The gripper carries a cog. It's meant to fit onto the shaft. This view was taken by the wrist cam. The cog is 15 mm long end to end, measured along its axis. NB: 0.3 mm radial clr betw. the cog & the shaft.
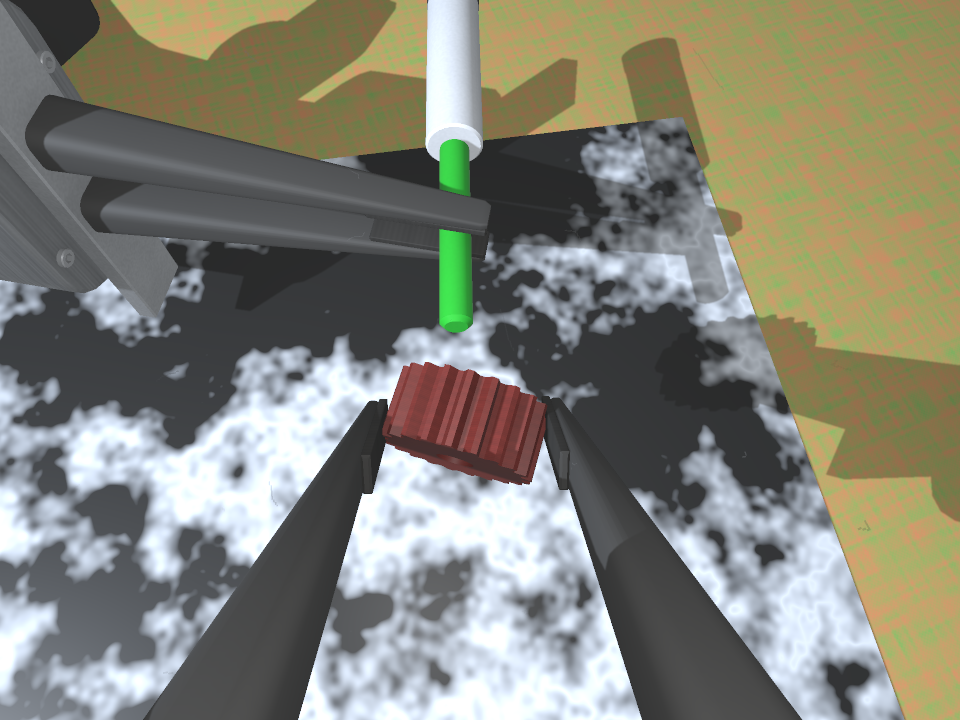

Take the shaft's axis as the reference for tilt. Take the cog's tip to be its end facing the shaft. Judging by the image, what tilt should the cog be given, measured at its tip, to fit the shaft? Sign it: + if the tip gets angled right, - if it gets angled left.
-18°
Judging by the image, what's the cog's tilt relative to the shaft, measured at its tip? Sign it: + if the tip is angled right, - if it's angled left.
18°
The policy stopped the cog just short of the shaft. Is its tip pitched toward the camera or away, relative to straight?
Its tip is pitched toward the camera.
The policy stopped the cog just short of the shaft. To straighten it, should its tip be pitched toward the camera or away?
Its tip should be pitched away from the camera.
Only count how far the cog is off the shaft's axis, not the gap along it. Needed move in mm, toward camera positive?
-1.6 mm
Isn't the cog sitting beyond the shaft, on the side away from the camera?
No
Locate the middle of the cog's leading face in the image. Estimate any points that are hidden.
(475, 392)
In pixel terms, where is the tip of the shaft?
(456, 327)
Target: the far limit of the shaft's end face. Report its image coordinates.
(456, 332)
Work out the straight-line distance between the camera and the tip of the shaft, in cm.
14.7 cm
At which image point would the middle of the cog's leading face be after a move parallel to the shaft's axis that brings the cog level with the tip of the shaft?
(473, 323)
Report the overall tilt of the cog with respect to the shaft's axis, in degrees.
20°
